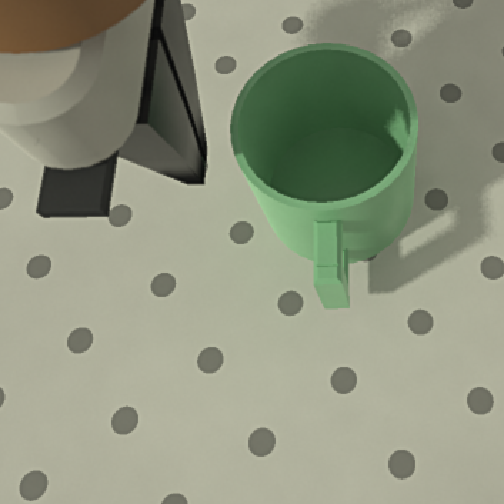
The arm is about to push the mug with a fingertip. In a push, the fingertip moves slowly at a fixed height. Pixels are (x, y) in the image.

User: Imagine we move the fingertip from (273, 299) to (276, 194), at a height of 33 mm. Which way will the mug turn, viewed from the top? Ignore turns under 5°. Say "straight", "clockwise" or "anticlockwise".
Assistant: clockwise
